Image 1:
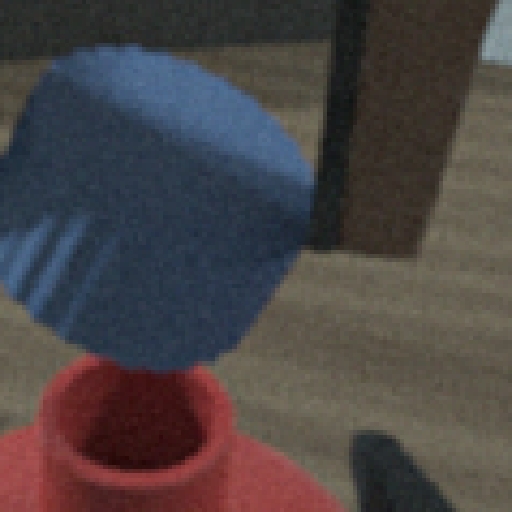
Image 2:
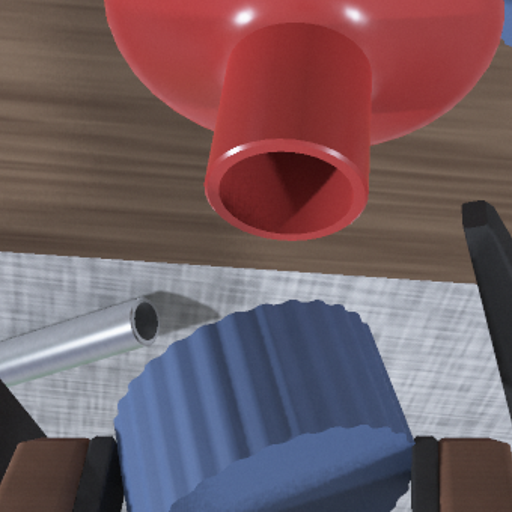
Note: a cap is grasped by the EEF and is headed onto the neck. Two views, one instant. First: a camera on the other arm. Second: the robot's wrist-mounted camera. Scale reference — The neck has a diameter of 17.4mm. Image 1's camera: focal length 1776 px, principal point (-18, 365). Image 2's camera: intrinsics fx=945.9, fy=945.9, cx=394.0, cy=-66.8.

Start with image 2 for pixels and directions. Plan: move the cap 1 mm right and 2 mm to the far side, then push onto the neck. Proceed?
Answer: No. That move goes the wrong way. Tilt the cap's back end 21° left and 5° to the far side, pivoting on its leading end. Shift the cap 1 mm right and 2 mm to the near side. Then push it straight on.
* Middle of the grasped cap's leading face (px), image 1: (117, 257)
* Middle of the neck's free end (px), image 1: (136, 413)
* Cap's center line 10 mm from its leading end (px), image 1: (168, 167)
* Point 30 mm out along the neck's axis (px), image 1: (146, 140)
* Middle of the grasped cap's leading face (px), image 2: (249, 386)
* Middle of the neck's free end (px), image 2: (286, 194)
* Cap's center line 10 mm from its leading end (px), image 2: (279, 496)
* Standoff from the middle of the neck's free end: 20 mm
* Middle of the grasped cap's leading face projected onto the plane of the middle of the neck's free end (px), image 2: (271, 205)
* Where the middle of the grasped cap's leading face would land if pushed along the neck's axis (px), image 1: (113, 425)
